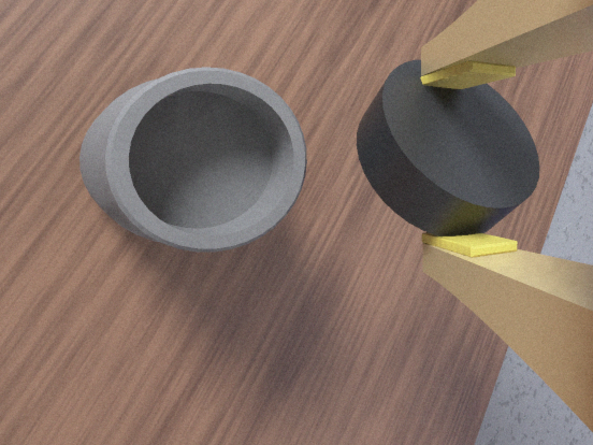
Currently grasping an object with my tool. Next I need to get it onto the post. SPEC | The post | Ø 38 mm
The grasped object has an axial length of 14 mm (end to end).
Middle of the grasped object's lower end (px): (435, 162)
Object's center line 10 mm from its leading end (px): (457, 138)
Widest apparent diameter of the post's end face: 194 px
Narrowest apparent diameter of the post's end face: 177 px
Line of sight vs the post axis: 14°
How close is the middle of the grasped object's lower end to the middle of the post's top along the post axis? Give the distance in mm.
Can't tell exactly when looking along the axis: probably 9 to 21 mm. A look from the side would settle it.
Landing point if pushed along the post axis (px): (401, 162)
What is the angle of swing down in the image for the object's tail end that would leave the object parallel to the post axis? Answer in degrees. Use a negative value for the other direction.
34
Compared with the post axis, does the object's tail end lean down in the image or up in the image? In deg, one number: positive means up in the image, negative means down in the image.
34
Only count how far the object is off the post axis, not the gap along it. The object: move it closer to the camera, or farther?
Closer
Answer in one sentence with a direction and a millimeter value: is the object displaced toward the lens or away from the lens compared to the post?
It is displaced 45 mm away from the lens.
